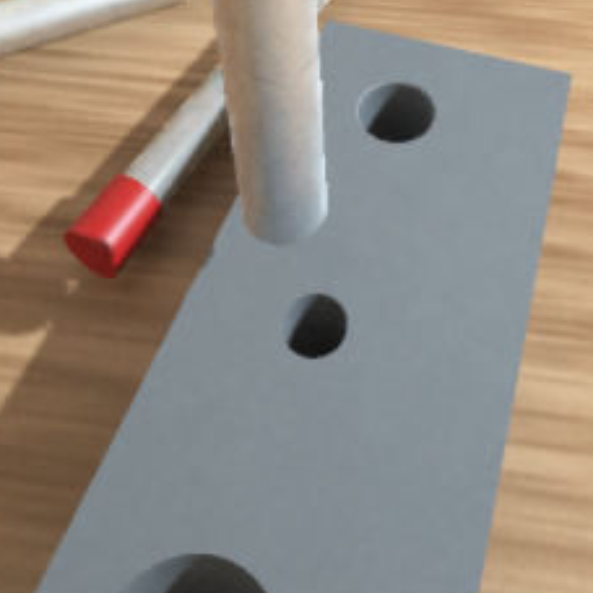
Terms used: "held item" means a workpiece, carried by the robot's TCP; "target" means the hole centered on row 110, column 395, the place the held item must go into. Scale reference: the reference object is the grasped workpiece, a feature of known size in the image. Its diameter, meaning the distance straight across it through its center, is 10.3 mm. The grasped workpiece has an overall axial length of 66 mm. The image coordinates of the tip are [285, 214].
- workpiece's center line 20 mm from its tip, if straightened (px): [272, 106]
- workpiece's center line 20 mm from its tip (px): [274, 104]

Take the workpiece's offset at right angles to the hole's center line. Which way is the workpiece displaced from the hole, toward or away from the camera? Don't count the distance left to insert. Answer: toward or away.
toward

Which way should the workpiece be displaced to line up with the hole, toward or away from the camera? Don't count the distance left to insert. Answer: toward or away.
away
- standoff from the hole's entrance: 11.2 mm

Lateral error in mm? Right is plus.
-15.8 mm

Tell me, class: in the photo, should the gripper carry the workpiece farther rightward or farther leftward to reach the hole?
It should carry it farther rightward.
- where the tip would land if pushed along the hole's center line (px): [291, 264]

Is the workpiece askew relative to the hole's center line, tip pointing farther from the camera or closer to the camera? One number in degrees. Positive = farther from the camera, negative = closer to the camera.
-1

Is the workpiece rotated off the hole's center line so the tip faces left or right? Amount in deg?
1° left
